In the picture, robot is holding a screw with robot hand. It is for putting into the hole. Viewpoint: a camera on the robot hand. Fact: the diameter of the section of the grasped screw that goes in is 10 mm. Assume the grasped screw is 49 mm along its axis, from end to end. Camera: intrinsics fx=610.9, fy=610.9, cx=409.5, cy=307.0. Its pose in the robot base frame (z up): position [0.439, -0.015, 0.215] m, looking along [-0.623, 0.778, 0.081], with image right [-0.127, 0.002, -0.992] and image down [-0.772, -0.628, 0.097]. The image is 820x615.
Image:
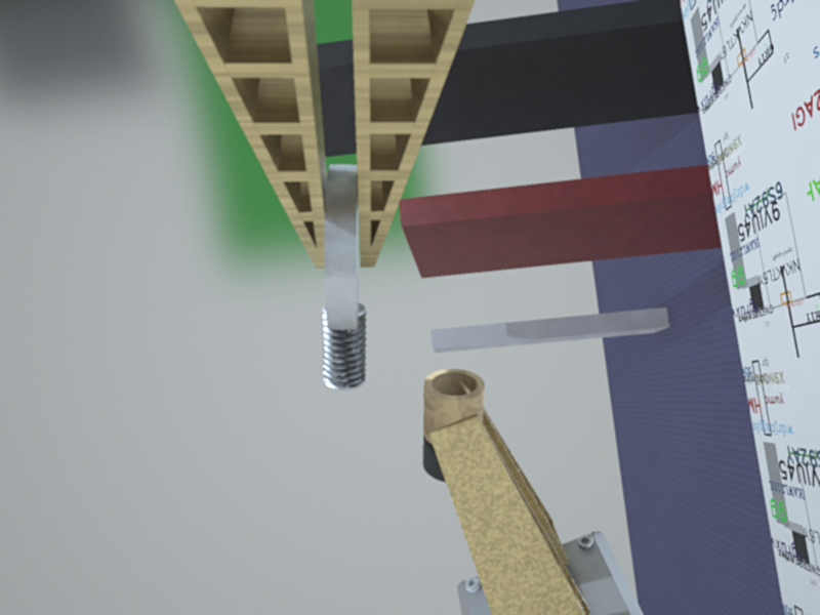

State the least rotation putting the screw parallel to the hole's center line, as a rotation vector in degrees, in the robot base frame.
[0, -2, -2]
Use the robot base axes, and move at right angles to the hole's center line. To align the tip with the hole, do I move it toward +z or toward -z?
-z
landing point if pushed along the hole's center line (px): x=345, y=389
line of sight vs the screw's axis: 62°
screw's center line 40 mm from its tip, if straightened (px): x=337, y=213
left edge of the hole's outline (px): x=431, y=383
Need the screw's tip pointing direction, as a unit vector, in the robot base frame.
[-0.94, -0.30, 0.15]
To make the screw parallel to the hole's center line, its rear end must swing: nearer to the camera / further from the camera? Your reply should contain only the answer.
nearer
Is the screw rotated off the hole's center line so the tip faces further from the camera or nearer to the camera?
nearer
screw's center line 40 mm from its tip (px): x=343, y=211
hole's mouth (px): x=454, y=383
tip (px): x=344, y=381
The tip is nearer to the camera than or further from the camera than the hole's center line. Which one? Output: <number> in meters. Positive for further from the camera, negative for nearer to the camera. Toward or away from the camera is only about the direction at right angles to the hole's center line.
-0.003
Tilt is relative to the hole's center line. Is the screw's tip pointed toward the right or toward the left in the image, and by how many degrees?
Toward the left, 2°
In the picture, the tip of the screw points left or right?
left
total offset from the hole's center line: 0.026 m
